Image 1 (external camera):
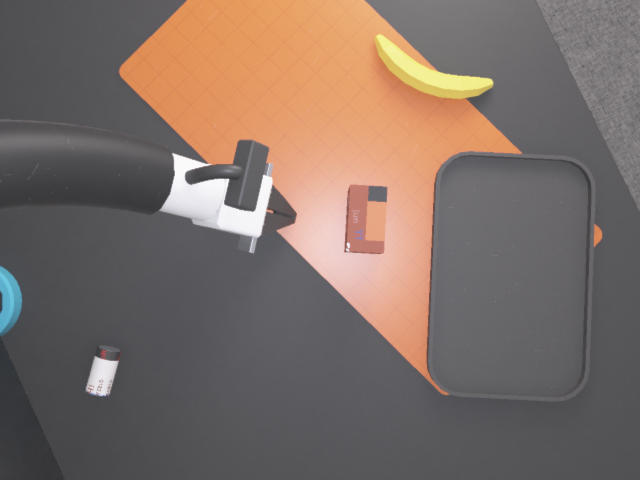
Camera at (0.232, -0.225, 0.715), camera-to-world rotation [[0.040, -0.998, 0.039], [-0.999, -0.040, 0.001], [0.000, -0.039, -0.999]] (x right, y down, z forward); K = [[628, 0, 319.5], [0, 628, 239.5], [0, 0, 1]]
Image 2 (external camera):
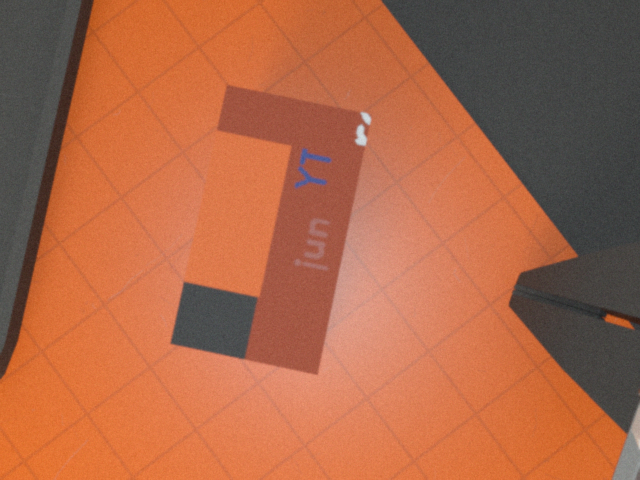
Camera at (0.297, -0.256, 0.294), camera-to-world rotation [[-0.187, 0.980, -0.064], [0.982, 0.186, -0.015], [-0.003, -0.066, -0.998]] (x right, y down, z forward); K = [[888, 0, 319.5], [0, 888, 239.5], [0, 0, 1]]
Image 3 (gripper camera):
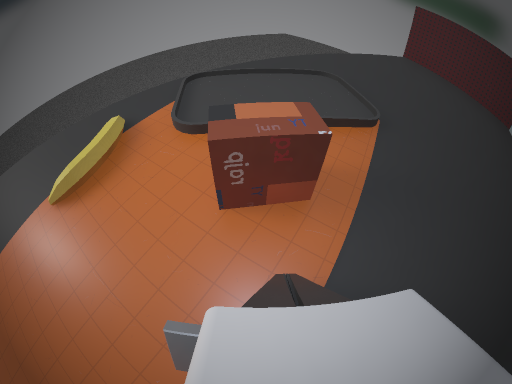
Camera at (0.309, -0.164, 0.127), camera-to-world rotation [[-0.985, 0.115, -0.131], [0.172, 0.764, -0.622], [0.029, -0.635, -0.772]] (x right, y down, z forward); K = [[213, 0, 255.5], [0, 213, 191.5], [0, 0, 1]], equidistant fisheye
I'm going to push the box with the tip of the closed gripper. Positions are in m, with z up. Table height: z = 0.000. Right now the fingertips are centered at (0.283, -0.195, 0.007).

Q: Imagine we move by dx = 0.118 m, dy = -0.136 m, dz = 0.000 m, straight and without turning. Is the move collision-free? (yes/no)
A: yes
